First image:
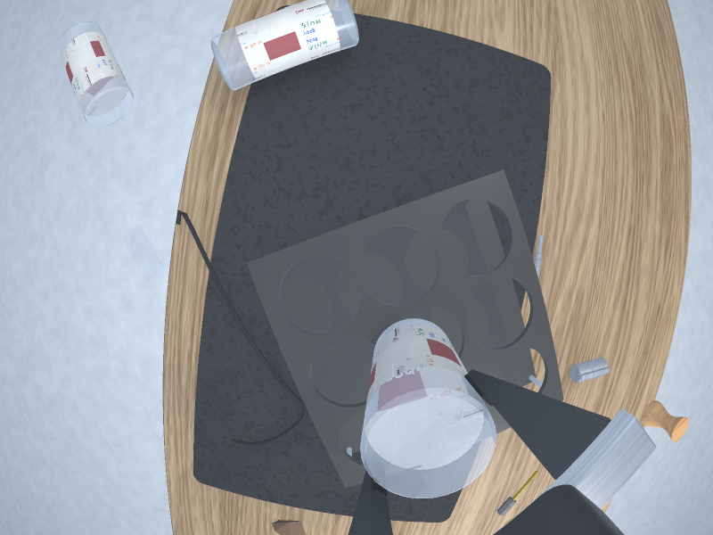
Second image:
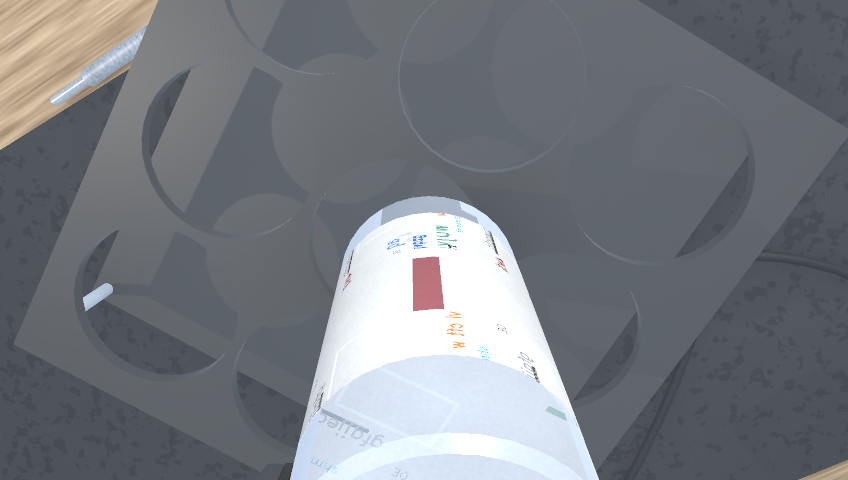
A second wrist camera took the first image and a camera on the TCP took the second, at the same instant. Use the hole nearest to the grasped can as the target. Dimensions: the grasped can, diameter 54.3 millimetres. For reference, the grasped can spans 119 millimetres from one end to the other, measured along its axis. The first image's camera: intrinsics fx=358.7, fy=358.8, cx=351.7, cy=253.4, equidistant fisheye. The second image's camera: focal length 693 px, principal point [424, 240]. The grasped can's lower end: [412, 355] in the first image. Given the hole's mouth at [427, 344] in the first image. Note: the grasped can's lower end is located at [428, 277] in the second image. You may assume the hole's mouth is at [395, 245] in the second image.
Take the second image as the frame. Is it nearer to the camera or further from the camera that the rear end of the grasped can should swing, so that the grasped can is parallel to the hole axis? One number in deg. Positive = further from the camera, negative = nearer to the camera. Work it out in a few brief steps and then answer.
Leading end at [428, 277]
50 mm back along its center line: [433, 359]
If it were straight, that would be at [417, 344]
The difference has a component of 10.9 px further from the camera
At about 3.77 px/mm, that's 10.9 / 3.77 = 2.9 mm
Its rear end leans asin(2.9 / 50) = 3° that way, so its leading end points nearer to the camera
Final answer: -3

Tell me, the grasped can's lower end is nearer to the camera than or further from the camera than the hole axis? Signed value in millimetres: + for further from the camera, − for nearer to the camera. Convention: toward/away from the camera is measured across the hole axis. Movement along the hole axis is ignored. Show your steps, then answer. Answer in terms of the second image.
The second image: leading end at [428, 277], hole at [395, 245]
The first image: leading end at [412, 355], hole at [427, 344]
Let g be the gap along the axis, d the offset away from the second image's camera, and s the offset to the right in the second image
s ≈ 12.9 mm
In the second image it looks 5.9 mm out along the axis: 0.3 g + 0.95 d - 0.09 s = 5.9
In the first image it looks 0.0 mm out along the axis: 0.36 g - 0.93 d - 0.03 s = 0.0
Solving: g = 11.2 mm, d = 3.9 mm
Final answer: +3.9

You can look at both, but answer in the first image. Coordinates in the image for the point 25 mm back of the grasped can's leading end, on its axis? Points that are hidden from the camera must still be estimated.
[415, 368]

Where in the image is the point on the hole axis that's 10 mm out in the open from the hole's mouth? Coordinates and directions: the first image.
[430, 348]

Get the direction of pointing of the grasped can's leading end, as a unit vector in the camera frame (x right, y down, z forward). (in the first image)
[0.10, -0.05, 0.99]

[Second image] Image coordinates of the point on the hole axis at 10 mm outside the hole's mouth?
[392, 254]

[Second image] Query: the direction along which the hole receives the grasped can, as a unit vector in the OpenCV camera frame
[0.06, -0.27, 0.96]

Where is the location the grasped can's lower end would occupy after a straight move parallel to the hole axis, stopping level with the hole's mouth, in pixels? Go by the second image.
[430, 266]

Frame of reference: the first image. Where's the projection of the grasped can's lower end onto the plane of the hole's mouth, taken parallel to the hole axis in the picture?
[410, 350]

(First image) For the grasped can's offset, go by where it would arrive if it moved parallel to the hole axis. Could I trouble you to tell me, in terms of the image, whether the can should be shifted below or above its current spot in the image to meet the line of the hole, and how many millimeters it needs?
Above, 4.3 mm

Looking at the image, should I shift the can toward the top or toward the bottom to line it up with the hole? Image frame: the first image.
Shift it toward the top of the image.

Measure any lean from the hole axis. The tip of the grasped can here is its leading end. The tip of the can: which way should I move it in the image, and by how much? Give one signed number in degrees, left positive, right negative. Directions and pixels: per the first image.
6°

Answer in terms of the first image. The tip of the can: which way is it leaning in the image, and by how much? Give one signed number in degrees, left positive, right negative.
-6°
